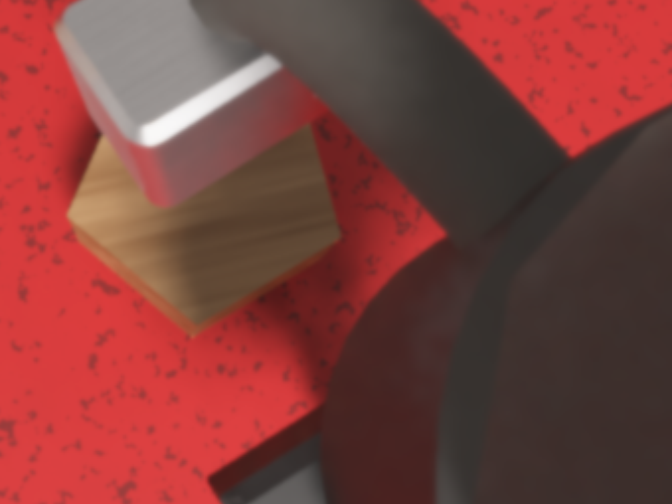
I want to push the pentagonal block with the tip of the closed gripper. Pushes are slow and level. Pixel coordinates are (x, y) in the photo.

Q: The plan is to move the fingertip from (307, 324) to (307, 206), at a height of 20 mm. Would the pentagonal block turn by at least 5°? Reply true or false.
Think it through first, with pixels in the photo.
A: In the photo, it goes mostly up.
The center of mass is at (204, 199).
The push's line passes right of the center of mass.
Pushing up, right of the center of mass, turns it counterclockwise.
Answer: true
